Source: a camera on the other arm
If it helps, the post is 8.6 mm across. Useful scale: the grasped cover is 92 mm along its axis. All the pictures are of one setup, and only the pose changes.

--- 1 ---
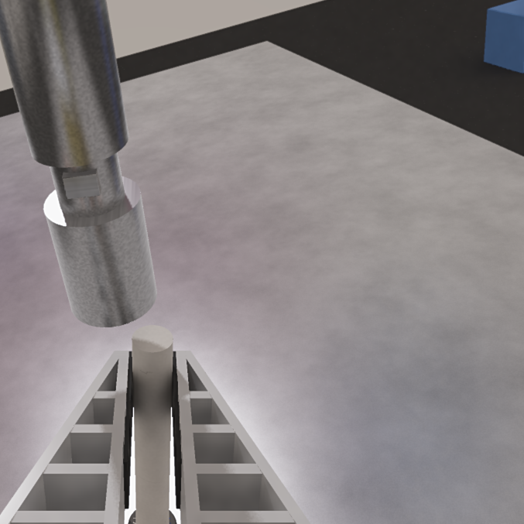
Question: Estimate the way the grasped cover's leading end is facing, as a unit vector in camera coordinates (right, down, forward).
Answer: [0.13, 0.80, 0.58]

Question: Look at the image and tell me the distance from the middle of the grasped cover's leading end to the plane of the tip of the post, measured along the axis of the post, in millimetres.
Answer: 7

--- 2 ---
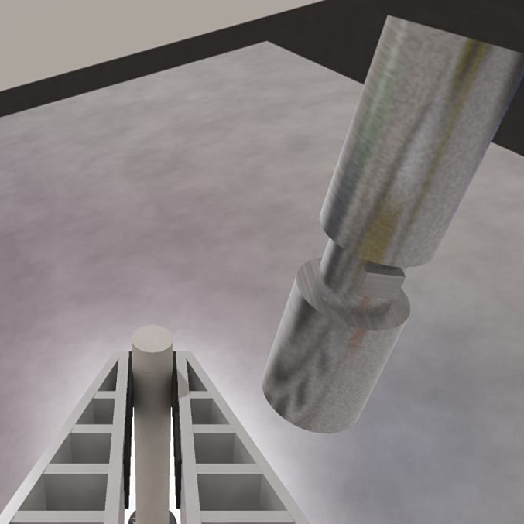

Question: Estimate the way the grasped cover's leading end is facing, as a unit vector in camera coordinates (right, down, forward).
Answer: [-0.13, 0.81, 0.58]

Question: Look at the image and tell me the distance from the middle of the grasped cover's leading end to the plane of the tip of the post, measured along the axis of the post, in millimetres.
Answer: 3

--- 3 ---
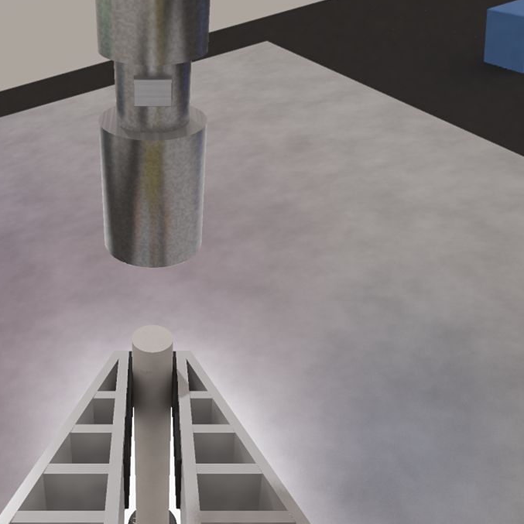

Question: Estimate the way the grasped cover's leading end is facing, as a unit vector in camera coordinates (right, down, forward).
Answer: [0.00, 0.84, 0.54]

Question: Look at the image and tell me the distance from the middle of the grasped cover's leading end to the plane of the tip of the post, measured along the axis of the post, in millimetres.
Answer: 24

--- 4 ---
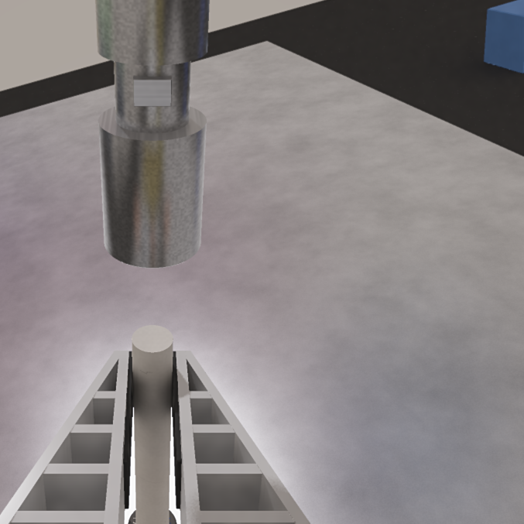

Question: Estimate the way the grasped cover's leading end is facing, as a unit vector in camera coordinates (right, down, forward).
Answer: [0.00, 0.84, 0.54]

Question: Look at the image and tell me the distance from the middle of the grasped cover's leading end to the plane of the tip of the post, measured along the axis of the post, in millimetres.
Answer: 24

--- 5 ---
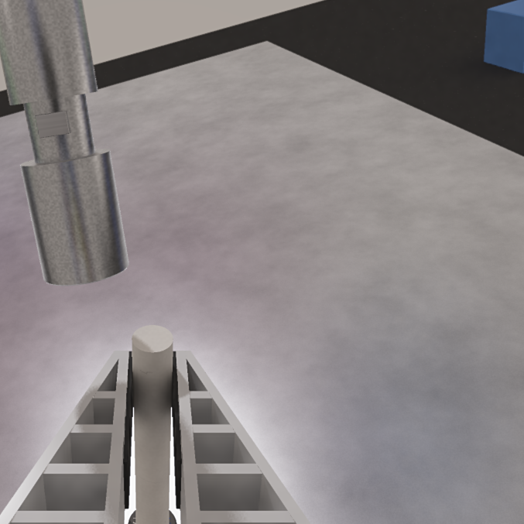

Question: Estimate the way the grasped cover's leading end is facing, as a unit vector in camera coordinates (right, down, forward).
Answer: [0.15, 0.96, 0.25]

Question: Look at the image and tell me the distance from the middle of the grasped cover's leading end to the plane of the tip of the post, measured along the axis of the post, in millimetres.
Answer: 11

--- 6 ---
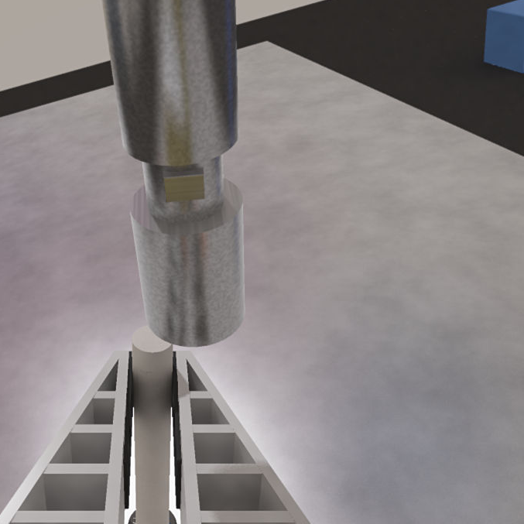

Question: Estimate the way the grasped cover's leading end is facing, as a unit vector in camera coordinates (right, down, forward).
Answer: [0.10, 0.79, 0.60]

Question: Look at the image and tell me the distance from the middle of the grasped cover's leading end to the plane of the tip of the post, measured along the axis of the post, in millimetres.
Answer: 14
